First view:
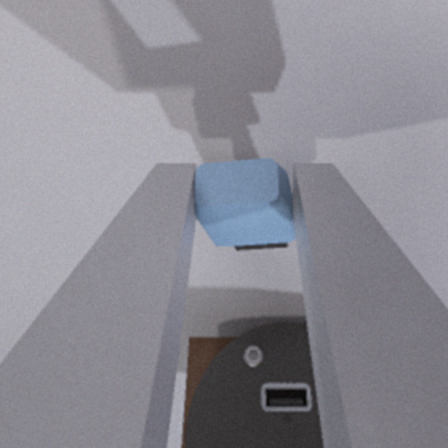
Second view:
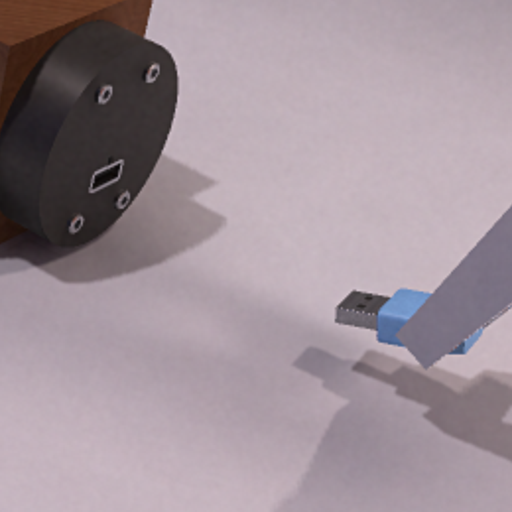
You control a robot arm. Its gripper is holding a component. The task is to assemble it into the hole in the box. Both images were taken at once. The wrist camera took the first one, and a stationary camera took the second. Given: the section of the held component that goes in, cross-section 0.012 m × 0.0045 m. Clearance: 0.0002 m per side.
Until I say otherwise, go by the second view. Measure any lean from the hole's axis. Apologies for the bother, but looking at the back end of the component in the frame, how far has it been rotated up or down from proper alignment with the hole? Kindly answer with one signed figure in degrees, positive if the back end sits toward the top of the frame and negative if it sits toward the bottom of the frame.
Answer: +17°

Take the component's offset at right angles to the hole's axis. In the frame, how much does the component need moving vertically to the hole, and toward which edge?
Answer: 1 mm, toward the top edge

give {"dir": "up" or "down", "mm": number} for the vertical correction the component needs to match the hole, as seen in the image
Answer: {"dir": "up", "mm": 1}

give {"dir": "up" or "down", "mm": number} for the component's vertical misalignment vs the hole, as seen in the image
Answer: {"dir": "down", "mm": 1}

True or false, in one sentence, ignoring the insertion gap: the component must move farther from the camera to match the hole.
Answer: False, it must not move farther from the camera.

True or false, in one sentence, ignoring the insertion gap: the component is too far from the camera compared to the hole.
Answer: True, it is too far from the camera.
